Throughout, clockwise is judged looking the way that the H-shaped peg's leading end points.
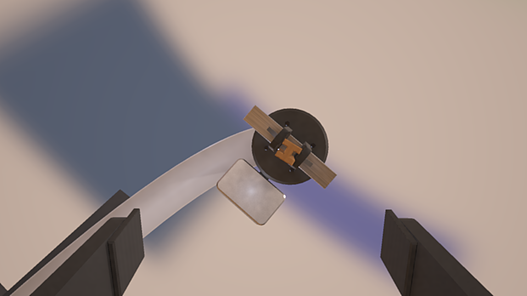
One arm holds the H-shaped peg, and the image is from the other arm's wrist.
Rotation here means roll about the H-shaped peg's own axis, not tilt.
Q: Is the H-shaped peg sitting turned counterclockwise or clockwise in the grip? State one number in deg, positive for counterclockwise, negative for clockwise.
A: -8.7
